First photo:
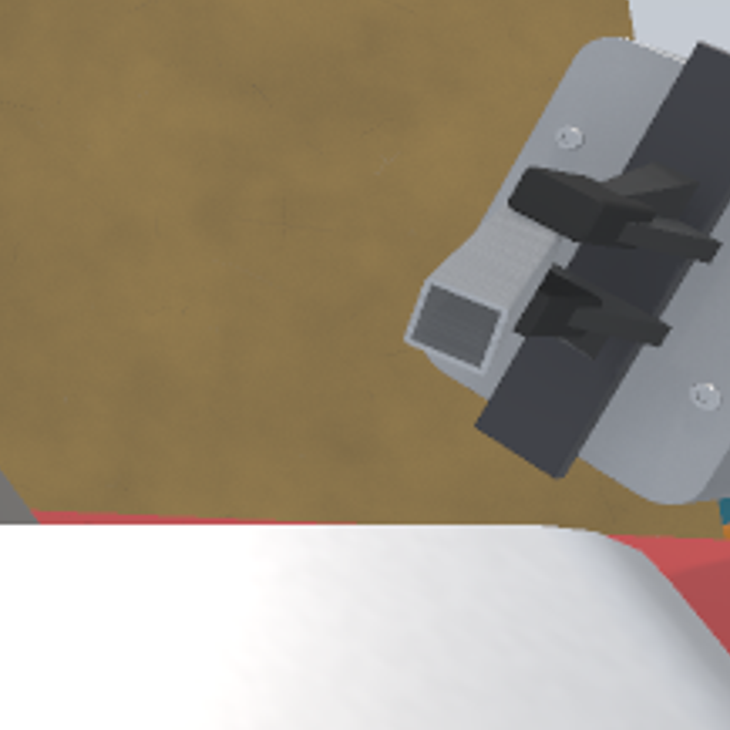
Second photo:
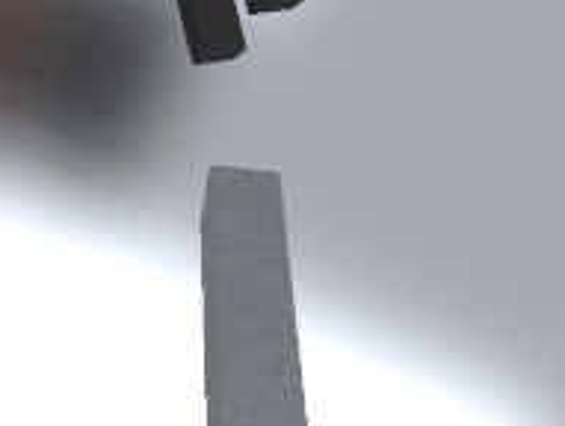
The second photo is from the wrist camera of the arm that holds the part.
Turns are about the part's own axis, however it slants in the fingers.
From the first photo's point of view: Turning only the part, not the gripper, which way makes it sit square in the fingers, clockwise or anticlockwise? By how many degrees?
Clockwise, 7°
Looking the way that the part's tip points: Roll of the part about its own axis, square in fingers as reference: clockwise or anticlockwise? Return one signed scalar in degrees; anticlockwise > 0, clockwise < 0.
-7
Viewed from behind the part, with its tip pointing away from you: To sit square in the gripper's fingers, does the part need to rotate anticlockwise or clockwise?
Anticlockwise
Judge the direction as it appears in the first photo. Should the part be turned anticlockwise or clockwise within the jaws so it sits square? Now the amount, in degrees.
Clockwise, 7°
